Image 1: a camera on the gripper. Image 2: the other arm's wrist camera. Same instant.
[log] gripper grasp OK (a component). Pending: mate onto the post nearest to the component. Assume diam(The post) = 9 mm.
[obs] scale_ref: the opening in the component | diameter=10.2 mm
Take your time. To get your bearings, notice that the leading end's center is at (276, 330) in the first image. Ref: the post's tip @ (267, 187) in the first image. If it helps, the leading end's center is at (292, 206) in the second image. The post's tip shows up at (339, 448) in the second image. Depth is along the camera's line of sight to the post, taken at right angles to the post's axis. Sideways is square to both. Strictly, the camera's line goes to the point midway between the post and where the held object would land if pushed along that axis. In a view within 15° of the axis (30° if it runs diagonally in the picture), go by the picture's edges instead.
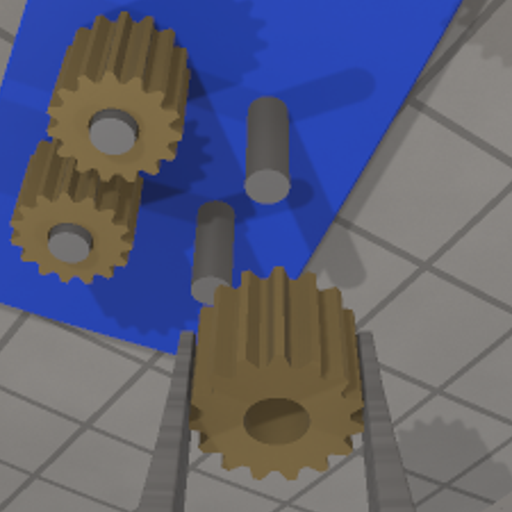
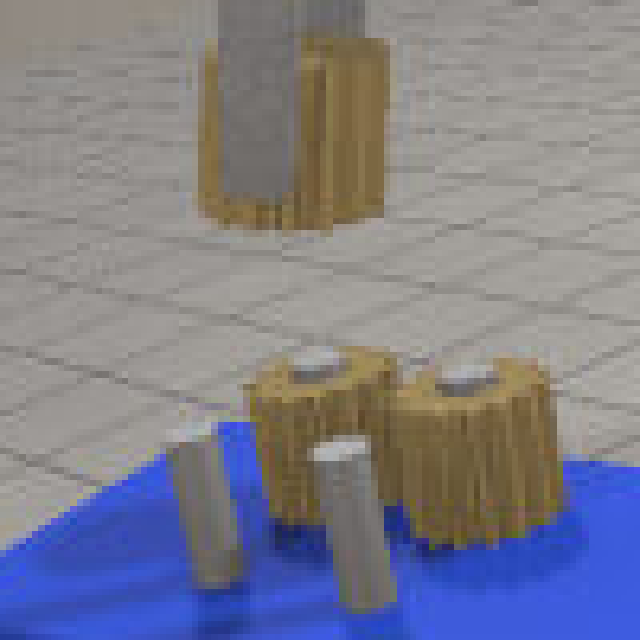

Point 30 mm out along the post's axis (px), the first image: (266, 295)
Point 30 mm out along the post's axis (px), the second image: (306, 256)
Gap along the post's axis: 38.1 mm
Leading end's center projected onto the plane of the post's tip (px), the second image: (334, 453)
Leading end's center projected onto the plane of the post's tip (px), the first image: (276, 187)
